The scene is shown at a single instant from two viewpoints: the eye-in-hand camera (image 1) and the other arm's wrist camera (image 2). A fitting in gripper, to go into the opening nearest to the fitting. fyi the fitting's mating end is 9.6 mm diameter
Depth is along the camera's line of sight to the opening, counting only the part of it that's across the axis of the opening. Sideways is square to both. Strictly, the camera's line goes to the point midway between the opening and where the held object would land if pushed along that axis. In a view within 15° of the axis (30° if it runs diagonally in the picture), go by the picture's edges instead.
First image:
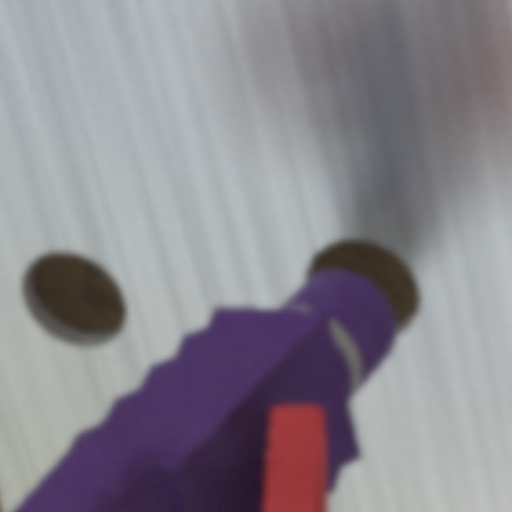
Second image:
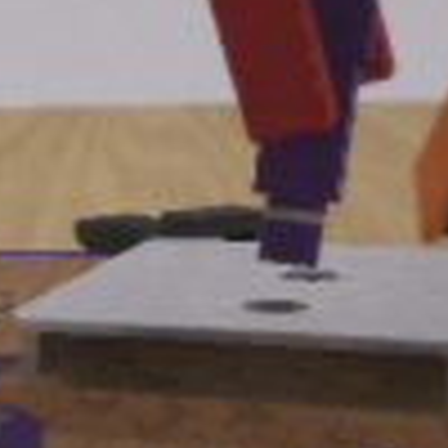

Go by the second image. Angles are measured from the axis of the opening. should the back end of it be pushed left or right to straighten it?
left
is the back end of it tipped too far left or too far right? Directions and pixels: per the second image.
right
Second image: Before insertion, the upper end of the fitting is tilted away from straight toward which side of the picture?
Right
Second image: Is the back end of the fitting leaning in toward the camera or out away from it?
away
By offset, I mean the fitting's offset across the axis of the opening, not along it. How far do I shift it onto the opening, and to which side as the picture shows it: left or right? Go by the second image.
2 mm to the left
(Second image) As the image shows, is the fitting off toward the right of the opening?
Yes
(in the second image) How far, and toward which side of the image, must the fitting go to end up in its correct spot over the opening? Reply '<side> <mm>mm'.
left 2mm
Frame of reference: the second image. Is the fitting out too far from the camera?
No
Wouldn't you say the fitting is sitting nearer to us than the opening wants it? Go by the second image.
Yes
